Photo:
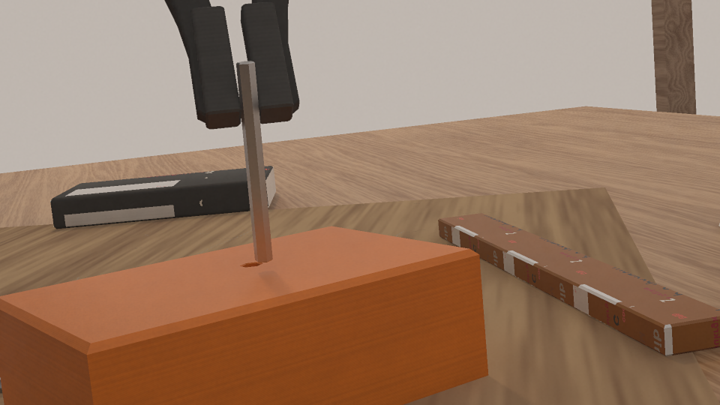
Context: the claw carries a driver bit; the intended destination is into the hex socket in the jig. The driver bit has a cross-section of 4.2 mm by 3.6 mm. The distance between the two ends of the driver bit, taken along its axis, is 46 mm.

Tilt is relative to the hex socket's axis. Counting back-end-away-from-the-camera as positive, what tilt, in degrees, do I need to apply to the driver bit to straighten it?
6 degrees

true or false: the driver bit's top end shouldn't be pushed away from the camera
false

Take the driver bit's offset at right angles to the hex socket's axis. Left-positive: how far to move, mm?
3.0 mm

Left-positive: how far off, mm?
-3.0 mm

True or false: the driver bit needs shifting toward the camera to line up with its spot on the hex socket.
False

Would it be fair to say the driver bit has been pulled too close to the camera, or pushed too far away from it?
pulled

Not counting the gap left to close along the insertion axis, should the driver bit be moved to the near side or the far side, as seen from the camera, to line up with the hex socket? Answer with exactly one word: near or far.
far
